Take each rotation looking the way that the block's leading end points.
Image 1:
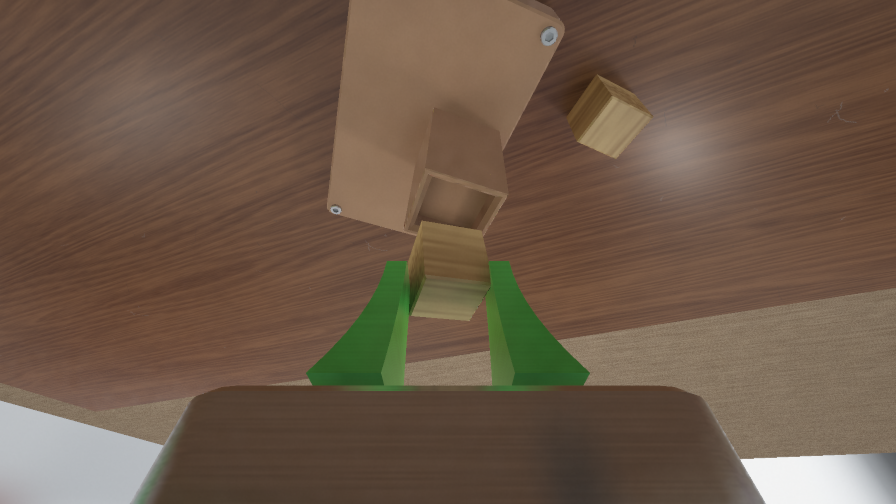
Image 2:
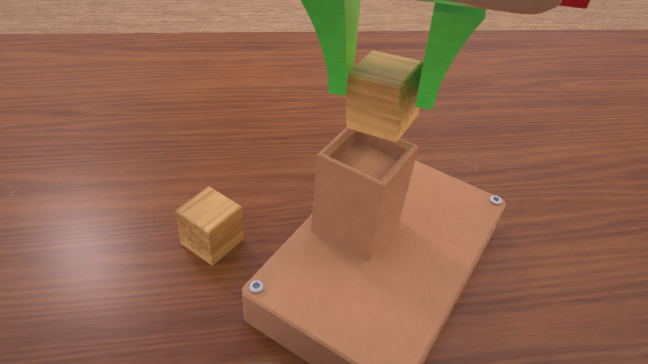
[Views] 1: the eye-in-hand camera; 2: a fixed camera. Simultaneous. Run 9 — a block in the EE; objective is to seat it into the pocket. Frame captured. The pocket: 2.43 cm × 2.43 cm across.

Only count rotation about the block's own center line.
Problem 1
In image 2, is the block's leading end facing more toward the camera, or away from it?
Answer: Away
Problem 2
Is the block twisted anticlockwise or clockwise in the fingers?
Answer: Clockwise
